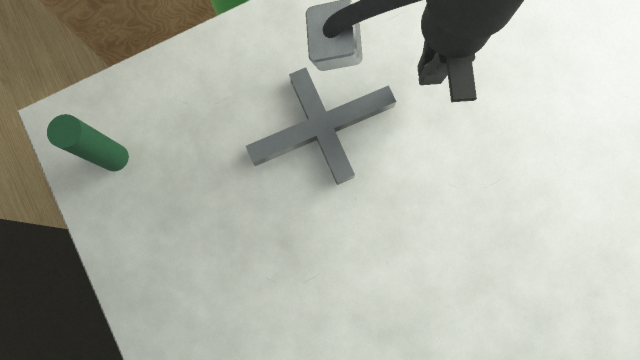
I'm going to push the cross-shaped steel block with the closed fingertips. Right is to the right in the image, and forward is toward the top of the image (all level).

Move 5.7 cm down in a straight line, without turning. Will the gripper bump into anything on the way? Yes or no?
Yes
